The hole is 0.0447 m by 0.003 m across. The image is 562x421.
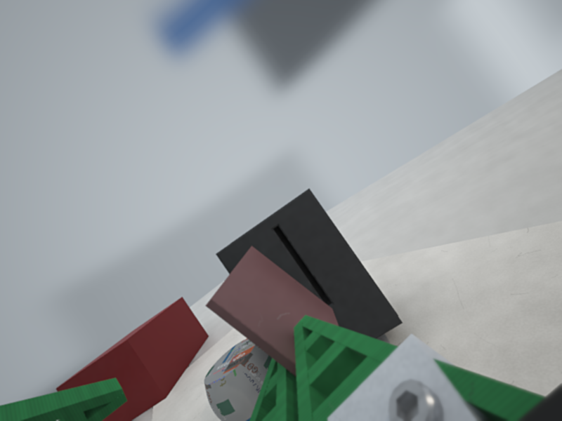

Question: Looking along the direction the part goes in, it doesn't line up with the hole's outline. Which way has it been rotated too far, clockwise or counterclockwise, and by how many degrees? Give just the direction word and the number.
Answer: counterclockwise 17
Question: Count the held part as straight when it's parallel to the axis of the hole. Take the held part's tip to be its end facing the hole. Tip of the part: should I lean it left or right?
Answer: Right.
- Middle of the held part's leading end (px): [290, 279]
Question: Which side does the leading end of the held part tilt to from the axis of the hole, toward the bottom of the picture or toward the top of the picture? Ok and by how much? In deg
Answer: Up, 1°
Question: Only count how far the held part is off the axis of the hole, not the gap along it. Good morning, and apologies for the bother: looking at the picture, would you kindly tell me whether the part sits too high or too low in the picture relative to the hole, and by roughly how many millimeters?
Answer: Too low, by 2.8 mm
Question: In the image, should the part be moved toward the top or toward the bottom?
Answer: Top
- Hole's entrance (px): [302, 266]
